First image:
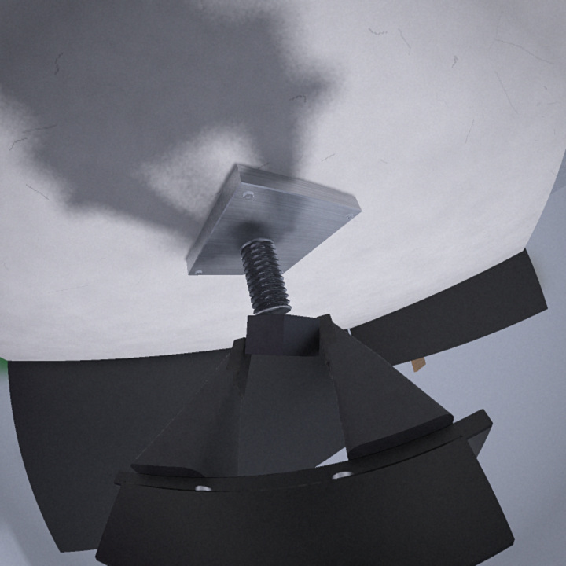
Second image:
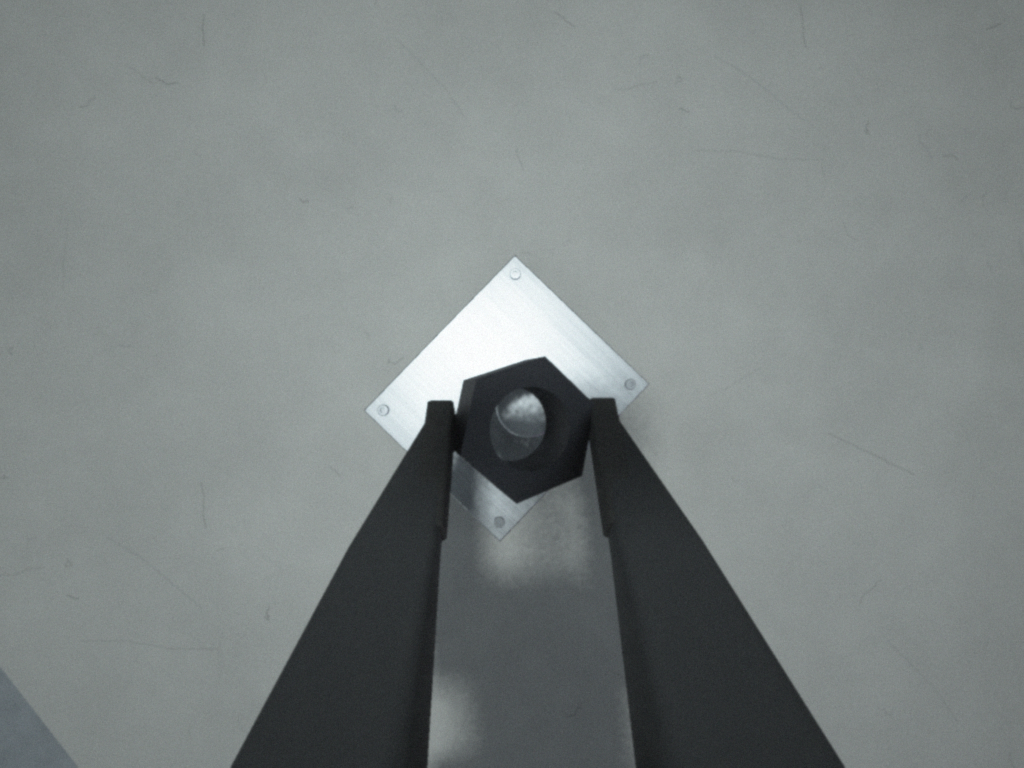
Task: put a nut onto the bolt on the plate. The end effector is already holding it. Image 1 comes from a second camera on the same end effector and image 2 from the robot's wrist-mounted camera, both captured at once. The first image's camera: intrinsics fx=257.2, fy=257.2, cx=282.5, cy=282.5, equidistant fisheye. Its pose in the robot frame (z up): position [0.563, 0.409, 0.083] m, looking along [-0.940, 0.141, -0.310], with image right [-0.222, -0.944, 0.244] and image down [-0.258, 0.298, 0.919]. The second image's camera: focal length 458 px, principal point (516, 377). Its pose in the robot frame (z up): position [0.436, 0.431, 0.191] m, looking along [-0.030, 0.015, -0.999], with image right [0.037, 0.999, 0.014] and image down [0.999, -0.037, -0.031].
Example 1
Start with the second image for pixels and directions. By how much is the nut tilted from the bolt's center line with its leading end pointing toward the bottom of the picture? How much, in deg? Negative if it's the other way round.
-0.4
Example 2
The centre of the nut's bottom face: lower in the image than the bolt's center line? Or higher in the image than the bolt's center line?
Lower
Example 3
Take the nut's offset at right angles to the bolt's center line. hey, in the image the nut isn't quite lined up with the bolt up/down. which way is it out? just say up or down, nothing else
down
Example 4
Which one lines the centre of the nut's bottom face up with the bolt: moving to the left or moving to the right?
Right
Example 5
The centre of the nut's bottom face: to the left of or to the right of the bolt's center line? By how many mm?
Left, 5.0 mm
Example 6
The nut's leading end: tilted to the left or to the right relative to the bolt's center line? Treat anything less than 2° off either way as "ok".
Left
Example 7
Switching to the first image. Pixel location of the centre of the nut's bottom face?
(283, 319)
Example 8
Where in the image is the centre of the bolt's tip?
(273, 314)
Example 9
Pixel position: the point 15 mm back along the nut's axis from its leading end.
(282, 351)
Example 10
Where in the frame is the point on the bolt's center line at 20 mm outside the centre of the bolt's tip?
(283, 352)
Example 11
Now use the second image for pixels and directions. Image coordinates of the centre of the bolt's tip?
(528, 405)
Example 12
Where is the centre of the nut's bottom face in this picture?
(511, 423)
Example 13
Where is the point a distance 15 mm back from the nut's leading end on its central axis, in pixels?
(528, 428)
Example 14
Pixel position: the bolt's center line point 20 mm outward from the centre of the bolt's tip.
(531, 407)
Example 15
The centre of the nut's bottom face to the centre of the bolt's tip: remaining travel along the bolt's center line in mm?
5.0 mm
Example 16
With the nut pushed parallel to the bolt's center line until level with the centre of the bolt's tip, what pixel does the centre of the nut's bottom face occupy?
(511, 422)
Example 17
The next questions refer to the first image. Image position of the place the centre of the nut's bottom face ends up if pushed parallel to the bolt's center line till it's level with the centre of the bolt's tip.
(280, 309)
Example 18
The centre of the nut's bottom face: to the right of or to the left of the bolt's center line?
Right
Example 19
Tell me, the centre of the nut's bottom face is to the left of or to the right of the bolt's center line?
Right
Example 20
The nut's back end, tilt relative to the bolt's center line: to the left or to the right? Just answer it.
Left
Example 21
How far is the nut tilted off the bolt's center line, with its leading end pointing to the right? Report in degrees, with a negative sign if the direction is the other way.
16.4
